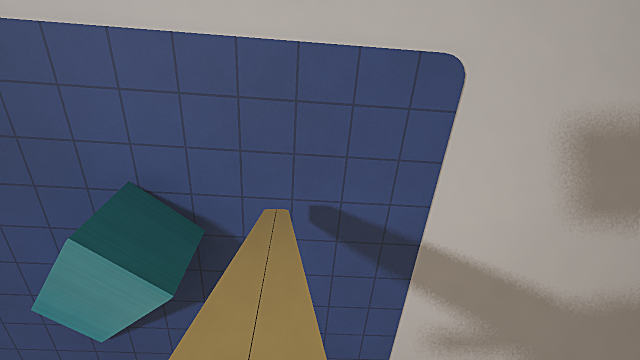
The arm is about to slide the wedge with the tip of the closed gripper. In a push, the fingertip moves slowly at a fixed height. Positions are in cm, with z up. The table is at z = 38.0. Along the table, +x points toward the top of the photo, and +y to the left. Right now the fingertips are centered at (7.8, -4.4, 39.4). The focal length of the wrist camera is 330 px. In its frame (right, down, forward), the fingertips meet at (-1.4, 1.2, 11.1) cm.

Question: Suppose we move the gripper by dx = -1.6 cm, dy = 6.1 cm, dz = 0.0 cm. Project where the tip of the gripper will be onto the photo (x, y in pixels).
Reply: (109, 255)

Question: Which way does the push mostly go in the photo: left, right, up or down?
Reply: left

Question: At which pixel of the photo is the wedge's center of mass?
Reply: (114, 273)

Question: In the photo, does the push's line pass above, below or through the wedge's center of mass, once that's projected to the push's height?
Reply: Above it

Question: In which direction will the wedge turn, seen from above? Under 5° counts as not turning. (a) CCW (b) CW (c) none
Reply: a

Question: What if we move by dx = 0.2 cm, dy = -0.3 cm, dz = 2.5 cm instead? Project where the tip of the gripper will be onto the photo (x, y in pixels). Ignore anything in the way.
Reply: (278, 263)

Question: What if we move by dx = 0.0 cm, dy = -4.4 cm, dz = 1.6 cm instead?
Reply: (419, 245)
